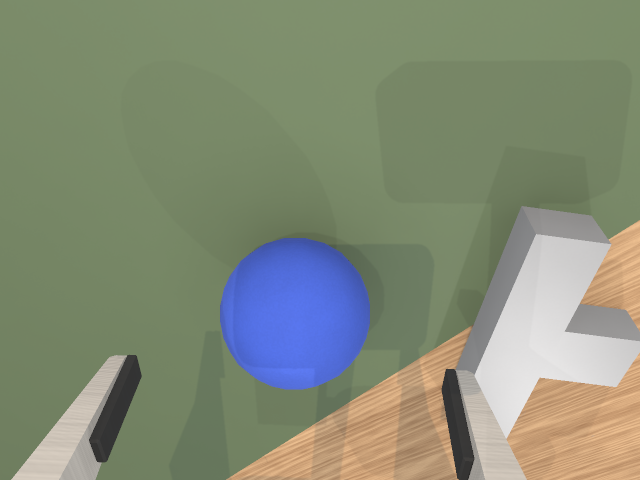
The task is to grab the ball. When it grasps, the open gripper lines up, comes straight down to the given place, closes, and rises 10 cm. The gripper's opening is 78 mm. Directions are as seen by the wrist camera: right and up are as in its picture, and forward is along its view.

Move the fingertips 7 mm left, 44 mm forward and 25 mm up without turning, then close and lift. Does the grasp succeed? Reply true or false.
false

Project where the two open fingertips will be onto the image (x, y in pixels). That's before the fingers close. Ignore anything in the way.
(163, 262) and (393, 271)

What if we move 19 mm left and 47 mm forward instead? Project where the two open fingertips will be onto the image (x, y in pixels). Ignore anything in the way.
(131, 333) and (357, 343)
